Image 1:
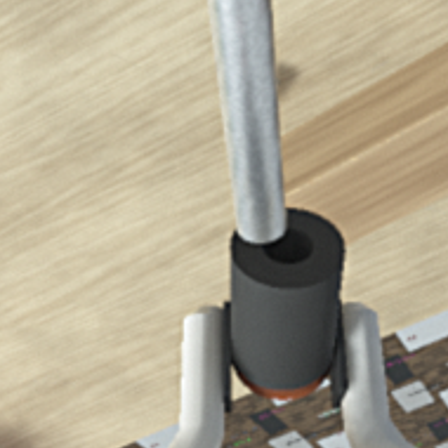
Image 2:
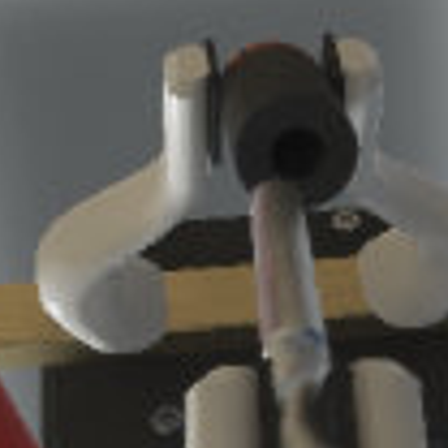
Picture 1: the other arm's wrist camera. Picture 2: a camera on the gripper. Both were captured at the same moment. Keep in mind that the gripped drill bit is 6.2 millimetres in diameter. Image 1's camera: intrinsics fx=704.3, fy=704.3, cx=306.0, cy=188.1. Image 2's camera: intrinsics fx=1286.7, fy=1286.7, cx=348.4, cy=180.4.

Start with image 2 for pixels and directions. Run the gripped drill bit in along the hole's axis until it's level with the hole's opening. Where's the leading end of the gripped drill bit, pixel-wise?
[268, 181]

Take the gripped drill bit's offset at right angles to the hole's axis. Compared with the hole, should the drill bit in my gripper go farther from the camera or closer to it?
It should go closer to the camera.

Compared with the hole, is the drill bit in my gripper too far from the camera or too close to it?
It's too far from the camera.

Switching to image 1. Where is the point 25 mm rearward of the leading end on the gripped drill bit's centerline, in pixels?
[244, 48]

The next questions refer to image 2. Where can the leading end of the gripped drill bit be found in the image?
[275, 201]

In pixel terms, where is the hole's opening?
[297, 154]

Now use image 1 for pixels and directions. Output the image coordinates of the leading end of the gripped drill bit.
[262, 228]

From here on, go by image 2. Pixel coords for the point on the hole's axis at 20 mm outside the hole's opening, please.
[325, 217]

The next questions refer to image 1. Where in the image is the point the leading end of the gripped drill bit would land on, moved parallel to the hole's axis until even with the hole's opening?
[261, 264]

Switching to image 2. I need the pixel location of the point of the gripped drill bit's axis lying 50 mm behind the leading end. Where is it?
[306, 435]

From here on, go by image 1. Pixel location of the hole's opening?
[287, 245]

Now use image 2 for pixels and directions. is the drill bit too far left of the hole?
yes

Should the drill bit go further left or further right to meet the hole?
right

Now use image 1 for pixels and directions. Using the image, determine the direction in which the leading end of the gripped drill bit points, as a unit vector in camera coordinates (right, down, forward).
[0.03, 0.76, 0.65]

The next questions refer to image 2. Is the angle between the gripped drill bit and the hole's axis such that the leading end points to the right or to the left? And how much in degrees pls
Right, 5°

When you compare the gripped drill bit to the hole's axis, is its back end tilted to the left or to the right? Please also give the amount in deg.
Left, 5°

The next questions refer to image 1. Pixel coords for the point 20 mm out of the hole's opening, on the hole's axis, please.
[294, 120]

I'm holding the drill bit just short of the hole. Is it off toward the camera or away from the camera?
It's off toward the camera.

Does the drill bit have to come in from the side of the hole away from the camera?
No
